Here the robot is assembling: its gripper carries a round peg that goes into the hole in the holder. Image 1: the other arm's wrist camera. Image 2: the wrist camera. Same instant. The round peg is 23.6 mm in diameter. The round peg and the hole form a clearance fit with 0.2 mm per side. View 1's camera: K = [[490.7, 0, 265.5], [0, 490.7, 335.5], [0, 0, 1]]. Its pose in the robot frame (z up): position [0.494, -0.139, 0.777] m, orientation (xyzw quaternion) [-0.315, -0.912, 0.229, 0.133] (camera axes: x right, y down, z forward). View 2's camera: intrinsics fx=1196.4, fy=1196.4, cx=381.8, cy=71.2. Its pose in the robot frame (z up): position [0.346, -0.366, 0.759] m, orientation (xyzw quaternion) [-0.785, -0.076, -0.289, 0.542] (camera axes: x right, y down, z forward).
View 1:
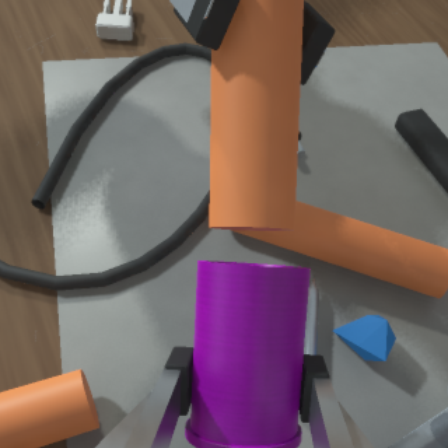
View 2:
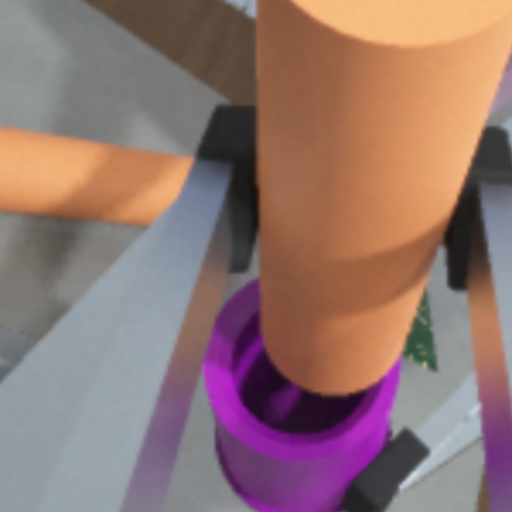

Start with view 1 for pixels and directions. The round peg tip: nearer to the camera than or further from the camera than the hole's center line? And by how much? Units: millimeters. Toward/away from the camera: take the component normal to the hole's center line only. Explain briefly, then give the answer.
View 1: tip at (252, 229), hole at (254, 264)
View 2: tip at (334, 321), hole at (302, 359)
Let g be the gap along the axis, d the offset away from view 1's camera, and s the offset to the right in view 1
s ≈ -1.2 mm
In view 1 it looks 9.6 mm out along the axis: 1.0 g + 0.02 d = 9.6
In view 2 it looks 5.2 mm across the axis (right is positive): -0.72 d - 0.69 s = 5.2
Solving: g = 9.7 mm, d = -6.1 mm
Answer: 6.1 mm nearer
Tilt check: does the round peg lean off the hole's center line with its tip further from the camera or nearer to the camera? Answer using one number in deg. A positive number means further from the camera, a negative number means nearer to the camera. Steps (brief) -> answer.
If it were straight, the round peg would be seen about 93° from end-on
It's seen about 92° from end-on
Its rear end leans 93 - 92 = 1° nearer to the camera, so its tip points further from the camera
Answer: +1
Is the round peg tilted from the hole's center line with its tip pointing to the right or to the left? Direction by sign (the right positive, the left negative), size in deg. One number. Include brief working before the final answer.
Tip at (252, 229)
50 mm back along its center line: (257, 31)
If it were straight, that would be at (264, 32)
The difference has a component of 7.3 px to the left
At about 3.86 px/mm, that's 7.3 / 3.86 = 1.9 mm
Its rear end leans asin(1.9 / 50) = 2° that way, so its tip points to the right
Answer: +2
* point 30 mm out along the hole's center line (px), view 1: (261, 157)
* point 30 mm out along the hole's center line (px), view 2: (301, 300)
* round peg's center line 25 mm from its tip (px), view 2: (342, 270)
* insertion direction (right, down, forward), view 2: [-0.05, 0.50, 0.87]
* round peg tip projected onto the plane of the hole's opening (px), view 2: (333, 339)
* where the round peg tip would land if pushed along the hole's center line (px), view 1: (249, 264)
